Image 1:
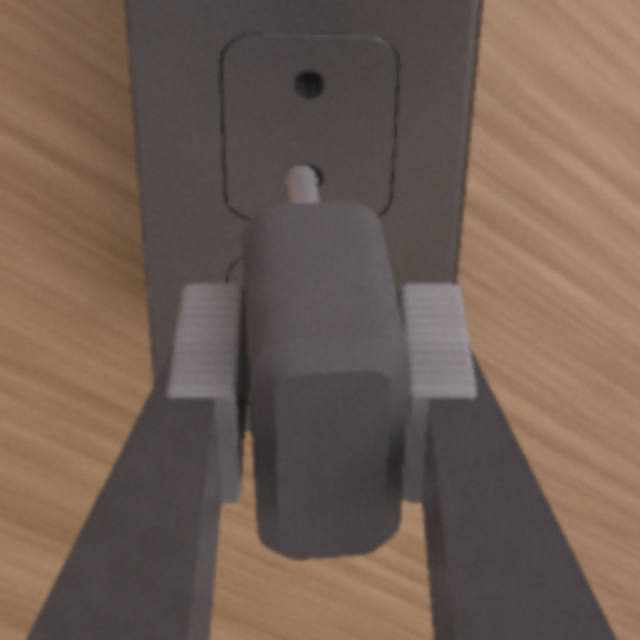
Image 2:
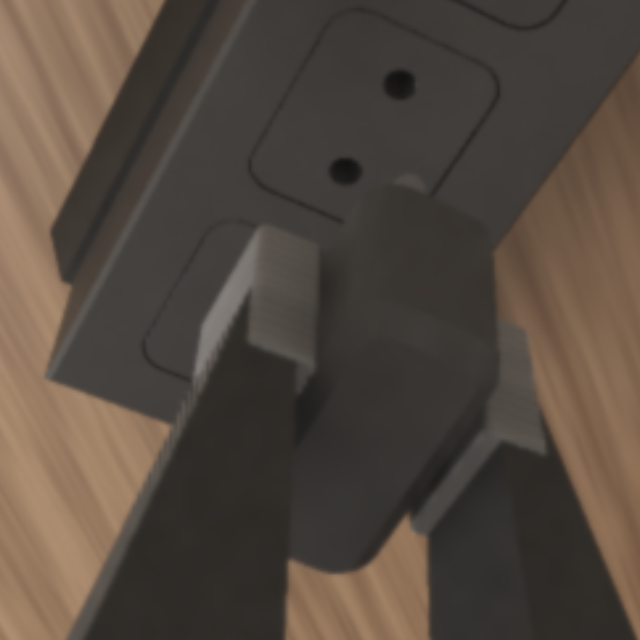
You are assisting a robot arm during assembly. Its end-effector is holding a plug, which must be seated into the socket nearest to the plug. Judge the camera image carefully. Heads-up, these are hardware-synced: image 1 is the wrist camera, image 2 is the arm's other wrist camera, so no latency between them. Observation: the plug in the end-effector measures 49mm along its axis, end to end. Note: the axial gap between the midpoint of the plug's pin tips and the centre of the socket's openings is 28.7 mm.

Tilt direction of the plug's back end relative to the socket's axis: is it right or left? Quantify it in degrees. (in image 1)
Right, 5 degrees

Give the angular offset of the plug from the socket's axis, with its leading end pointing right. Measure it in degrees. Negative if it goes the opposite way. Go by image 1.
-5

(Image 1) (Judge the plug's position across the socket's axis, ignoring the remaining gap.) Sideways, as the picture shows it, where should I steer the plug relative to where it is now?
Further right

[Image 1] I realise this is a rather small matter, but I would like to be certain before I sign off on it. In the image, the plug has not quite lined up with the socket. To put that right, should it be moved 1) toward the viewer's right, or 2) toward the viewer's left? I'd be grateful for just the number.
1

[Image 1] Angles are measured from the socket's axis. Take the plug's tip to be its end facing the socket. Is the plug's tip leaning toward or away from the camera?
It's leaning toward the camera.

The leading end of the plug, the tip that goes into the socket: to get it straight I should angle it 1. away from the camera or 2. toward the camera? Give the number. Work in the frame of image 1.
1

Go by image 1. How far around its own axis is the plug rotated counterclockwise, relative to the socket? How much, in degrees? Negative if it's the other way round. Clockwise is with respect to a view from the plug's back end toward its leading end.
+1
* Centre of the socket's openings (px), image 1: (308, 132)
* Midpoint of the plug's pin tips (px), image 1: (301, 224)
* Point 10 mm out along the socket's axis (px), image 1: (308, 162)
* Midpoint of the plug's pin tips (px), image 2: (378, 235)
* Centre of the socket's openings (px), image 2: (372, 129)
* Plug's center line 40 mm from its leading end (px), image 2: (362, 408)
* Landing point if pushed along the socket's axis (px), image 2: (377, 131)
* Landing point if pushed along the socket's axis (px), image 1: (303, 132)

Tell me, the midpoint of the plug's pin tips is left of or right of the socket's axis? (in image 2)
Right

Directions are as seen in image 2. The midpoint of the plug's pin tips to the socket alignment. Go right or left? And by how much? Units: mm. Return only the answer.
Left, 1 mm
